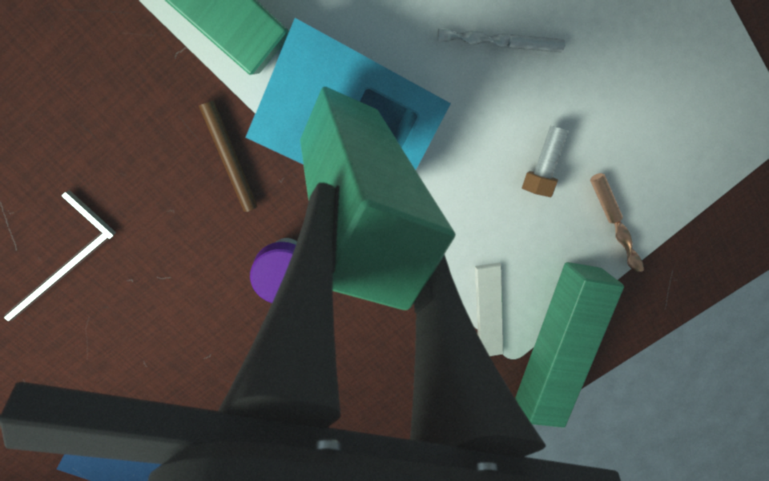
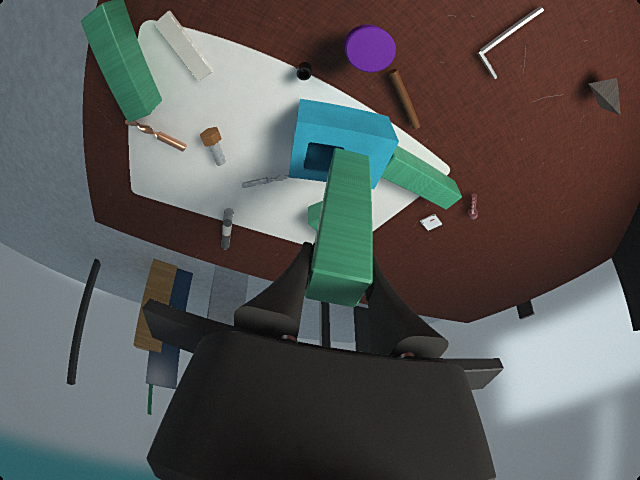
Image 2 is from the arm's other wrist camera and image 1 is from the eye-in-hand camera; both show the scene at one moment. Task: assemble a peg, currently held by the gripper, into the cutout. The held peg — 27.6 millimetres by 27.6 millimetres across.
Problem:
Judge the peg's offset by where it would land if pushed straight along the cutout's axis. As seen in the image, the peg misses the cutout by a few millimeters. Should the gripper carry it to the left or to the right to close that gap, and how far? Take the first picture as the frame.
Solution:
To the right, 19.5 mm
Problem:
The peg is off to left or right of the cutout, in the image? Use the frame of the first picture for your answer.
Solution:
Left
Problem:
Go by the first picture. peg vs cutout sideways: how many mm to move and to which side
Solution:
19.5 mm, right
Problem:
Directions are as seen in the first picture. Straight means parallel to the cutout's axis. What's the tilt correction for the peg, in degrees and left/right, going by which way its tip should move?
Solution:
6° right
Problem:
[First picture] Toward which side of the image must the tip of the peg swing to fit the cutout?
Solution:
Right
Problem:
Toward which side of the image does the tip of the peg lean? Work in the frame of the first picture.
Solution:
Left
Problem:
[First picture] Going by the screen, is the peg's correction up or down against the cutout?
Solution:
The correction is down on the screen.
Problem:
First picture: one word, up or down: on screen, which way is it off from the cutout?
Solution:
up
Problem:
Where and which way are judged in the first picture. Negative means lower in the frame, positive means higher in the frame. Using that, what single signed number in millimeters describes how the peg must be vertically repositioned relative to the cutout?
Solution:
-3.0 mm
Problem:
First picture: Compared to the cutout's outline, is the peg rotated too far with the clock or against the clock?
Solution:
against
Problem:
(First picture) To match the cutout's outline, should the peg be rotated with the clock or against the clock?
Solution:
with
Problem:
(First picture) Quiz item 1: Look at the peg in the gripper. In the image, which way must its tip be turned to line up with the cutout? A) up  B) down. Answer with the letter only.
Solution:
B
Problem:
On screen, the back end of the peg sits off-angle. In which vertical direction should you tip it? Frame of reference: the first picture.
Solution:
Up
